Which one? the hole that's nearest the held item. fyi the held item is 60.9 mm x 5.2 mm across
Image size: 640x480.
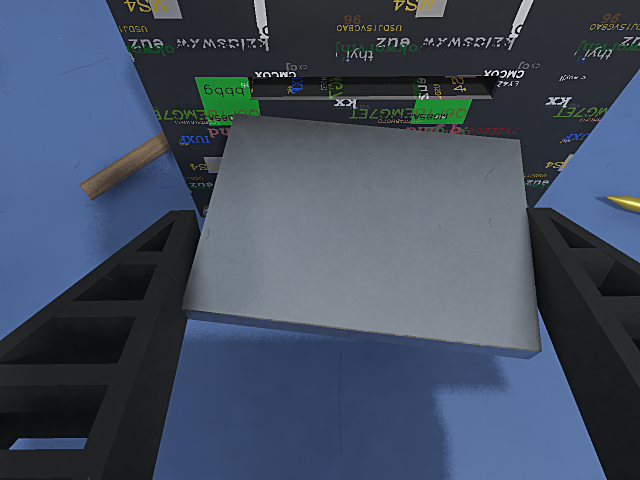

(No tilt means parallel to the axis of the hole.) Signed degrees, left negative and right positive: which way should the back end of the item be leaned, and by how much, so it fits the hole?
+7.3°
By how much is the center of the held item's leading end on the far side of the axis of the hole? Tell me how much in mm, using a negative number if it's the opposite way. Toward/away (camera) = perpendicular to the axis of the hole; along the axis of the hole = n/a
-7.5
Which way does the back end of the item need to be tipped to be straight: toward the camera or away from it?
The back end needs to be tipped away from the camera.
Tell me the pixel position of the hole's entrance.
(372, 88)
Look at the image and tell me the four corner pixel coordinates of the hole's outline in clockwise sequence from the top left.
(247, 78), (499, 77), (490, 97), (250, 98)
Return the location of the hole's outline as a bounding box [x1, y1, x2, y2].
[247, 77, 499, 98]
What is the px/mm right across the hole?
4.0
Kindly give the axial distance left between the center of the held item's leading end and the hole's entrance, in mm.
21.1
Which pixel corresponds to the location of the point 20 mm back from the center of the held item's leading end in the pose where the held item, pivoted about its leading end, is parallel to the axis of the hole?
(379, 212)
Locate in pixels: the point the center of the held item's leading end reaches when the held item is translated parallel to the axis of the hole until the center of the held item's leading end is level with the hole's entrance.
(368, 65)
